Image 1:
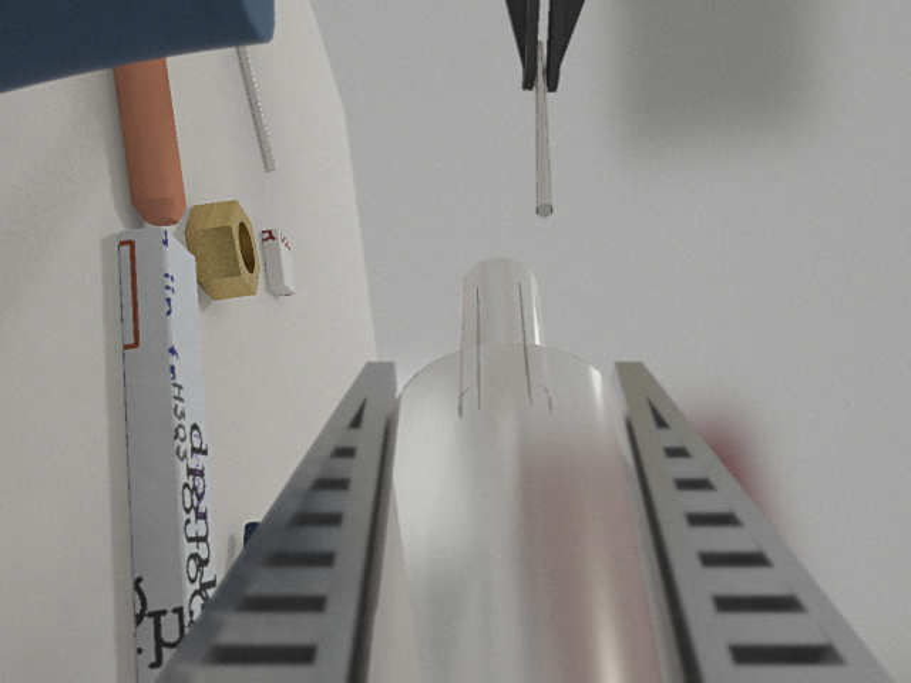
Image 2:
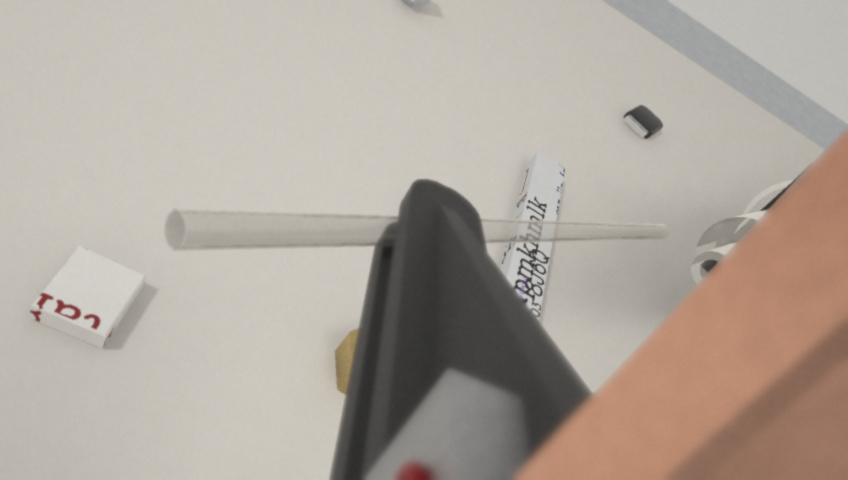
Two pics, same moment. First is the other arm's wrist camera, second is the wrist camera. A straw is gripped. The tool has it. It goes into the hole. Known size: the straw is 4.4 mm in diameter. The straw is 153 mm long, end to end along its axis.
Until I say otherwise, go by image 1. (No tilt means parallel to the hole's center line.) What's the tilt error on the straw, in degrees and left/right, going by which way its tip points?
4° left

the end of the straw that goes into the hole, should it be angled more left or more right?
right

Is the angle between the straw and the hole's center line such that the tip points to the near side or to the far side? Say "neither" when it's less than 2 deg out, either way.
near side

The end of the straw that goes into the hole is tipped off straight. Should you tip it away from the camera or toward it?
away

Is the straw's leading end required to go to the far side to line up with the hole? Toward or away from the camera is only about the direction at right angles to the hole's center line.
no

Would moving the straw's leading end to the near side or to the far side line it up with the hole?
near side
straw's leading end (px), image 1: [544, 210]
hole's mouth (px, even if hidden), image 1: [499, 289]
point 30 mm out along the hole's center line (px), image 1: [495, 209]
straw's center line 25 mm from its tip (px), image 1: [543, 169]
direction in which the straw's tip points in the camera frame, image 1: [-0.07, 0.62, -0.79]
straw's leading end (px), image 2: [661, 231]
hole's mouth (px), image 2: [711, 271]
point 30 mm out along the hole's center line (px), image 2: [682, 282]
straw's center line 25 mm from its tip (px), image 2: [628, 231]
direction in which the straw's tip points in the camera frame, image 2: [0.62, -0.01, 0.78]
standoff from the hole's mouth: 51.0 mm
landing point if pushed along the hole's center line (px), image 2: [714, 220]
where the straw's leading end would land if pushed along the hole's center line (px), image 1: [564, 339]
